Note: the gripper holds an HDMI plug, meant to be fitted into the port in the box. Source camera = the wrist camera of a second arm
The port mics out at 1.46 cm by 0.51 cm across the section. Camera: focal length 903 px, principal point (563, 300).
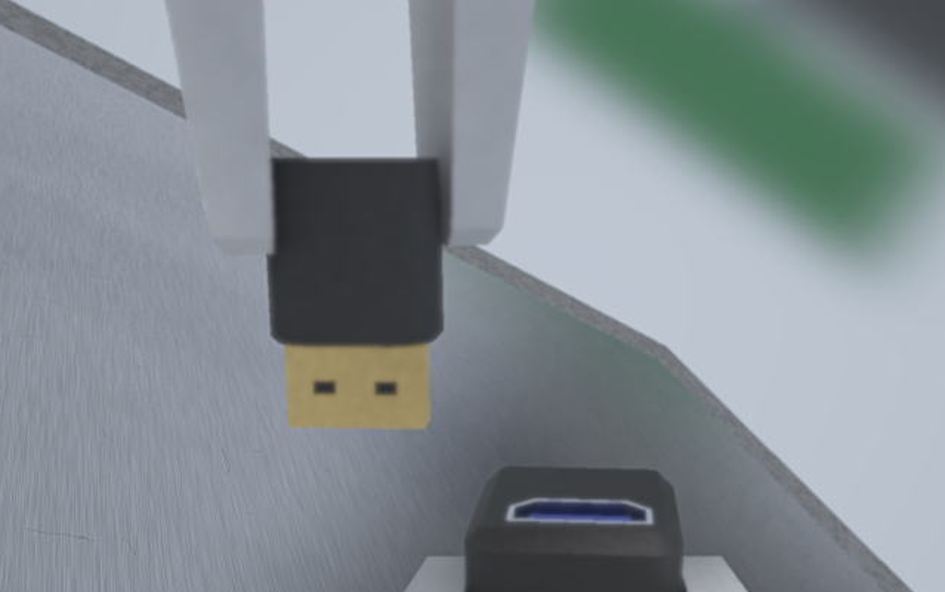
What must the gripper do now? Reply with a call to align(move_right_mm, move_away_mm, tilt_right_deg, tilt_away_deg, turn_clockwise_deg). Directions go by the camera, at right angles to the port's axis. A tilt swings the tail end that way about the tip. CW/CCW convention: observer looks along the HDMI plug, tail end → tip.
align(22.9, 1.7, 0, 0, 2)

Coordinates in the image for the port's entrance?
(580, 511)

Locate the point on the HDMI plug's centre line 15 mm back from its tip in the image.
(357, 278)

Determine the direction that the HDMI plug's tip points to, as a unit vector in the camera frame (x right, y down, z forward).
[0.00, 0.99, 0.17]

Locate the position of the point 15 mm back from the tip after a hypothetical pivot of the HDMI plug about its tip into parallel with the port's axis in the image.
(357, 278)

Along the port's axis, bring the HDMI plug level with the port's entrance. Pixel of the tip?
(366, 525)
